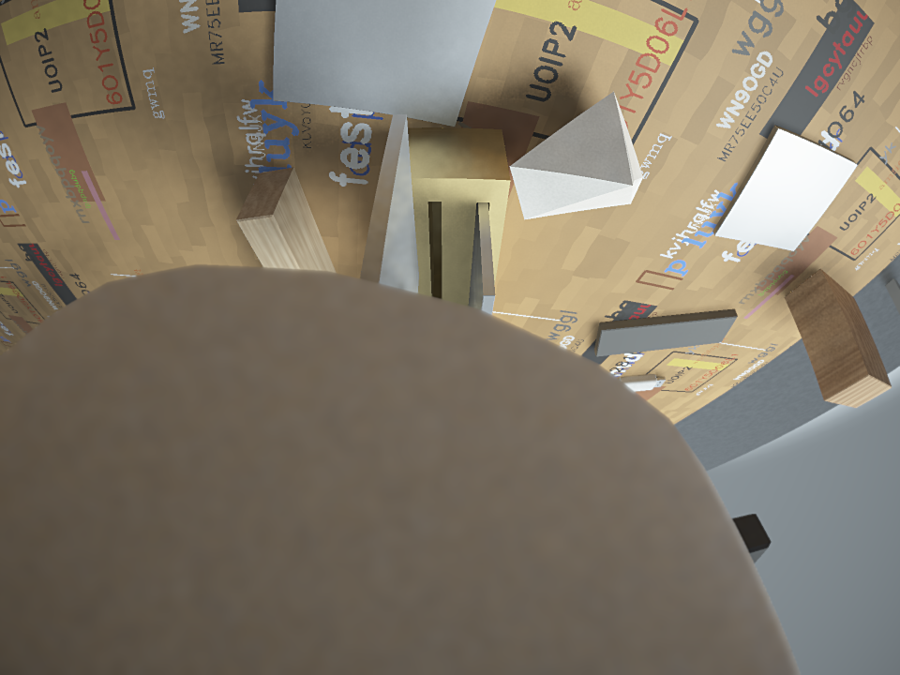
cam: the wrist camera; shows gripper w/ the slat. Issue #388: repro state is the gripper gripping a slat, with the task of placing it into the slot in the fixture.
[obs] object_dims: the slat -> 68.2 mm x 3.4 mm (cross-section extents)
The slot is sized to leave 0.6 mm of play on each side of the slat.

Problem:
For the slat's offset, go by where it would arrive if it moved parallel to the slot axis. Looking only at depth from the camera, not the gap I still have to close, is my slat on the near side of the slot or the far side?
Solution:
It's on the near side.

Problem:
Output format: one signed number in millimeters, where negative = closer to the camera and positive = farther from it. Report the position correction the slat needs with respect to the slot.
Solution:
40.9

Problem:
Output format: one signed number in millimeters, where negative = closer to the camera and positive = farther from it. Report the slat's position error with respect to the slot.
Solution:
-40.9

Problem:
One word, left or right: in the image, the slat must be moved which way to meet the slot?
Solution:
right

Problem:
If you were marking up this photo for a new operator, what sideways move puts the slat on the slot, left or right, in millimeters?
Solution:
Right, 11.0 mm

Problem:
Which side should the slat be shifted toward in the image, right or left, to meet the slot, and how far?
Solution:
Right, 11.0 mm

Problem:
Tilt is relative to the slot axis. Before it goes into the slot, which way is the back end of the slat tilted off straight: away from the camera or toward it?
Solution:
The back end is tilted 4° away from the camera.
